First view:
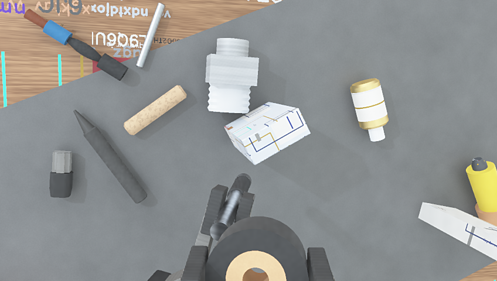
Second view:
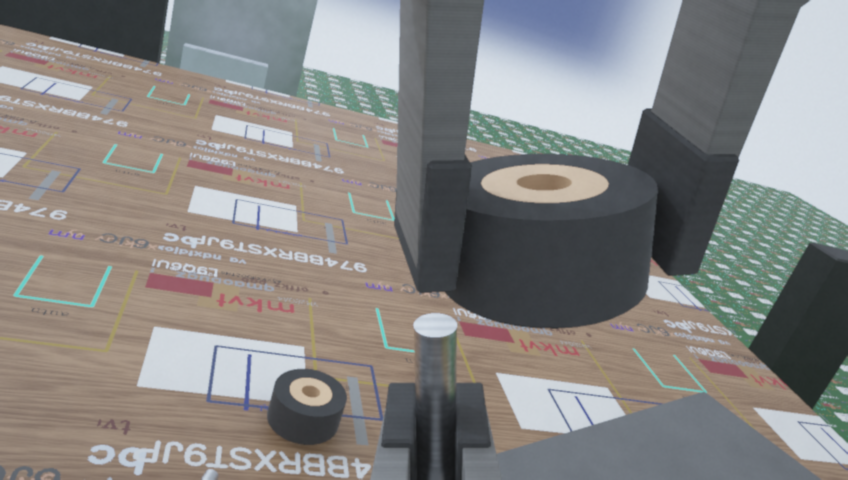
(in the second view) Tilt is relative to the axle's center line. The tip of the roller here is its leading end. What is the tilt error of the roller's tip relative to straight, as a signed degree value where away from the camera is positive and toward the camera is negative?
-3.0°
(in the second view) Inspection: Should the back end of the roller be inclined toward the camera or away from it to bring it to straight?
The back end should be inclined 3.0° toward the camera.
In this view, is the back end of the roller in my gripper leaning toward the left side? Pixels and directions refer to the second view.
Yes
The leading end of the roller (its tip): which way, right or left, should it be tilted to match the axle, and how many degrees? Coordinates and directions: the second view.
Left, 2.1°
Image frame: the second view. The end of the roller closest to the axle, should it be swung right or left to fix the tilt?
It should be swung left.
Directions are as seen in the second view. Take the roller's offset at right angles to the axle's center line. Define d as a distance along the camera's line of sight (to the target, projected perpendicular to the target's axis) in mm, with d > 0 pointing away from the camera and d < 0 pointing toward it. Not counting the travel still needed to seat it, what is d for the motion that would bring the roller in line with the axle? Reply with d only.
1
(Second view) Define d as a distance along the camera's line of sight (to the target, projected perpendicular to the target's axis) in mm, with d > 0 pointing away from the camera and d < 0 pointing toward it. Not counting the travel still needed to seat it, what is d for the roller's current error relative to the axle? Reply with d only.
-1
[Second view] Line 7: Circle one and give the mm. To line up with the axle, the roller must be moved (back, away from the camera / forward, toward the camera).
Back, away from the camera, 1 mm
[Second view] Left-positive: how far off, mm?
-19 mm
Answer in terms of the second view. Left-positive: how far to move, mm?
19 mm
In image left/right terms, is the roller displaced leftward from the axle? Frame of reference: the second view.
No
